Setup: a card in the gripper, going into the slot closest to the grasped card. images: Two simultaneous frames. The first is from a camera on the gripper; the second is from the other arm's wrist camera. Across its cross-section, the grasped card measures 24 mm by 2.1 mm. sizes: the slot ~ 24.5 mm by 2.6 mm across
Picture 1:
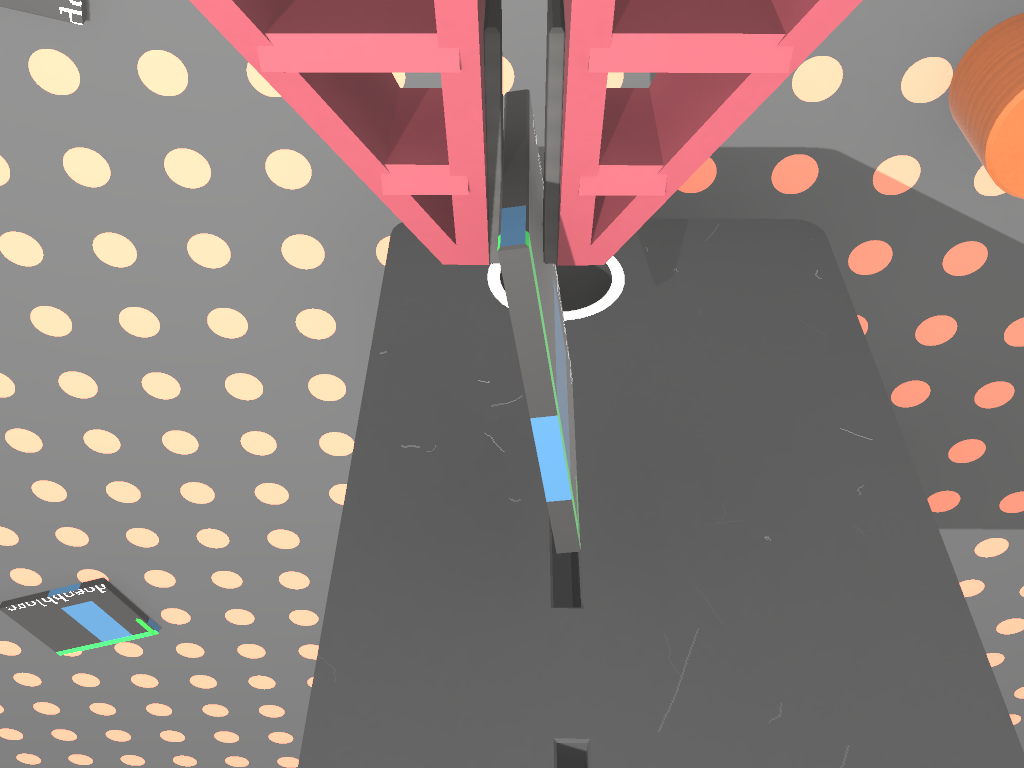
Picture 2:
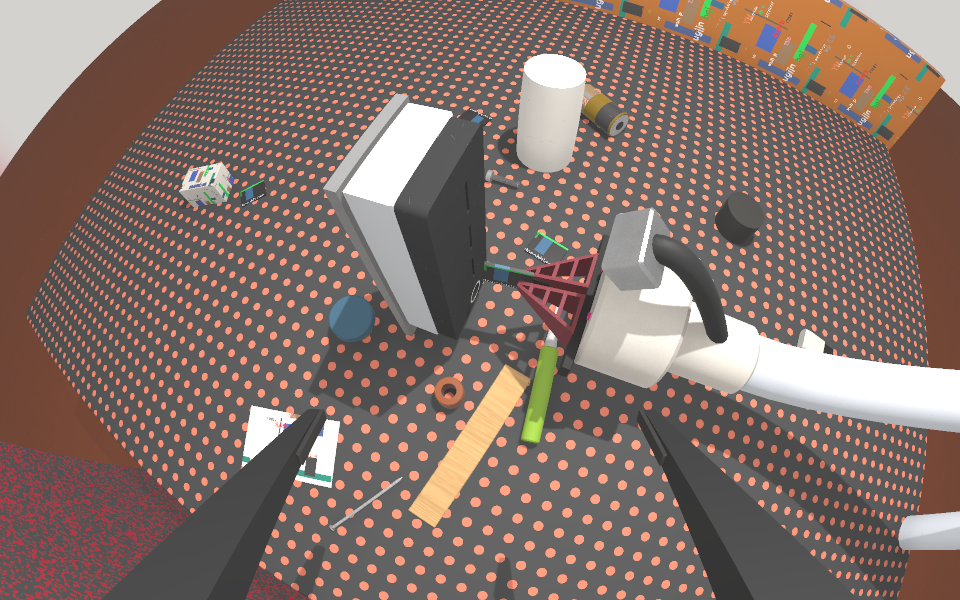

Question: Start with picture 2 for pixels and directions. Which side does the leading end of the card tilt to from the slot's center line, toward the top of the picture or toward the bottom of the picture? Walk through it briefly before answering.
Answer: Leading end at [483, 271]
30 mm back along its center line: [528, 281]
If it were straight, that would be at [527, 286]
The difference has a component of 5.4 px toward the top of the picture
At about 1.55 px/mm, that's 5.4 / 1.55 = 3.5 mm
Its rear end leans asin(3.5 / 30) = 7° that way, so its leading end points toward the bottom of the picture
So: down

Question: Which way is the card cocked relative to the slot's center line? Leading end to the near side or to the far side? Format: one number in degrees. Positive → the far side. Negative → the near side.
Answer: -6
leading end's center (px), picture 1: [565, 455]
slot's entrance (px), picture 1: [563, 502]
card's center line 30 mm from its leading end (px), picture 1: [519, 181]
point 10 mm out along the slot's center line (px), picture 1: [567, 435]
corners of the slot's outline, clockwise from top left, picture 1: [549, 416], [572, 416], [581, 606], [553, 605]
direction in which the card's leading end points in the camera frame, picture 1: [0.15, 0.74, 0.65]
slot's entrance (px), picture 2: [473, 267]
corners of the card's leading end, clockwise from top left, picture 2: [484, 261], [483, 277], [482, 280], [483, 264]
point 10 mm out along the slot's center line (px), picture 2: [487, 272]
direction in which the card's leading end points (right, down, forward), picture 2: [-0.97, -0.22, 0.07]
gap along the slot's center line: 7.2 mm
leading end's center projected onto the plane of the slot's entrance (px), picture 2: [473, 267]
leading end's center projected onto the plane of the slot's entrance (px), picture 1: [562, 503]

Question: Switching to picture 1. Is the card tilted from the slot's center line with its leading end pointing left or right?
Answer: right
